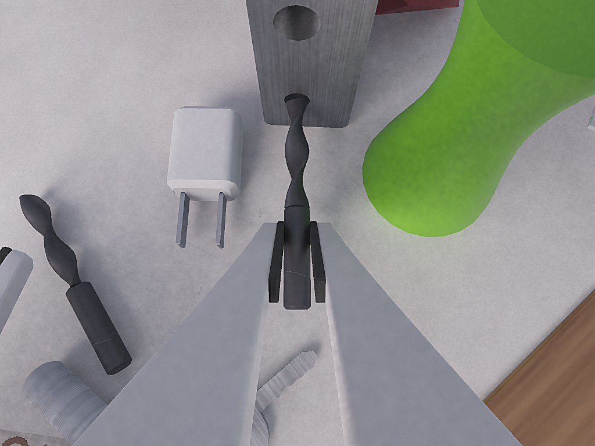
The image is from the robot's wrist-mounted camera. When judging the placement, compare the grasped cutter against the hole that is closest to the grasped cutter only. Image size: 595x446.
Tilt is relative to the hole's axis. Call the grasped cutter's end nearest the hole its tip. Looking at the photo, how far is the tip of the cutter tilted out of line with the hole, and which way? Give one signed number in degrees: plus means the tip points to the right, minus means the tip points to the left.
-2.8°

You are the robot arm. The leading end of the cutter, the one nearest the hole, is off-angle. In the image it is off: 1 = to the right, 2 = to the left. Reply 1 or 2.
2

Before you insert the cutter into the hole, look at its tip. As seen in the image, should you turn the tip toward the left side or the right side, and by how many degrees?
The right side, 2.8 degrees
